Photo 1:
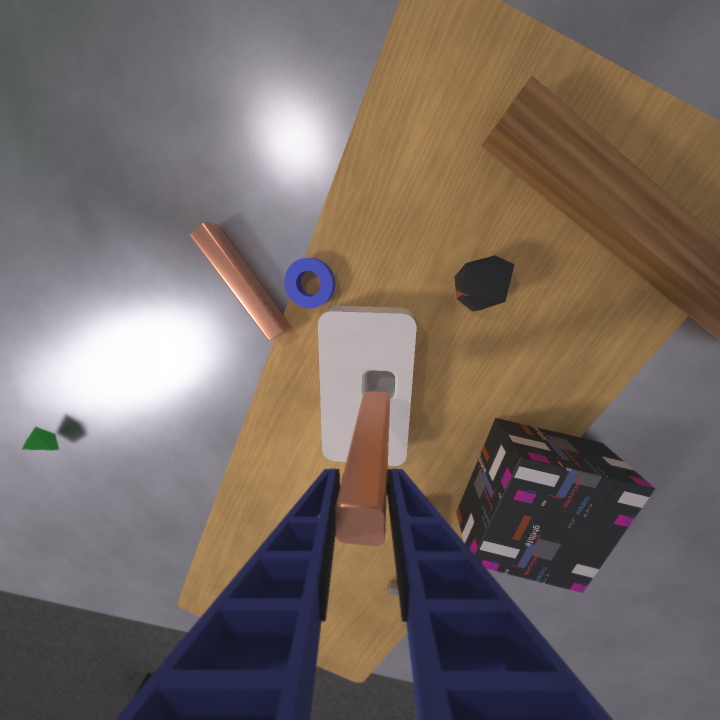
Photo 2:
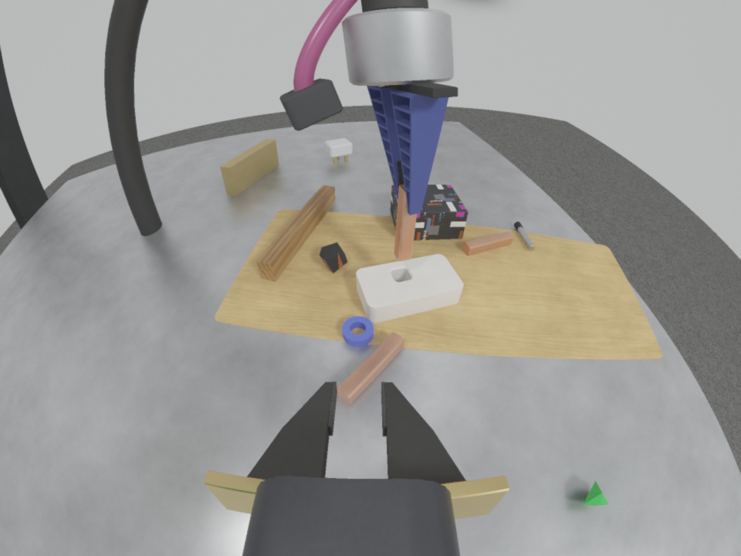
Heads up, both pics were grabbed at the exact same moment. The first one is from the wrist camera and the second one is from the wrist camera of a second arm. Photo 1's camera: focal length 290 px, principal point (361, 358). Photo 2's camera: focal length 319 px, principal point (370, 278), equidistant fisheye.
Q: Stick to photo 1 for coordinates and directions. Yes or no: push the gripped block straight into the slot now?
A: Yes. It's lined up and straight, so push it straight in.

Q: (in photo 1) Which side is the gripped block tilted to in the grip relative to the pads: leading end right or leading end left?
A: right

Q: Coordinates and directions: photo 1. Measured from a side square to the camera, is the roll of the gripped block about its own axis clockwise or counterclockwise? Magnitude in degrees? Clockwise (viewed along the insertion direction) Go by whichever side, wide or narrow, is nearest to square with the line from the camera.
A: 6° counterclockwise
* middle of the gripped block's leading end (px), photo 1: (376, 403)
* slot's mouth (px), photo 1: (379, 386)
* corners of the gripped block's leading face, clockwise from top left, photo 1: (362, 390), (390, 391), (389, 416), (362, 415)
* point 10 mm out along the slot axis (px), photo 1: (378, 393)
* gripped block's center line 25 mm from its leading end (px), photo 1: (372, 430)
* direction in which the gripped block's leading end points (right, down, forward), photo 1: [0.11, -0.32, 0.94]
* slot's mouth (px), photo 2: (401, 273)
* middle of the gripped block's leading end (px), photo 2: (402, 255)
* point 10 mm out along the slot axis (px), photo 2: (402, 266)
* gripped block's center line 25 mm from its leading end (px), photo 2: (404, 235)
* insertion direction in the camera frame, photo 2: [-0.01, 0.72, 0.69]
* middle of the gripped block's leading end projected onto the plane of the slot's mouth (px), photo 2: (400, 274)
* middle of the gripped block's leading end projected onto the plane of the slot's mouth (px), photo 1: (378, 384)
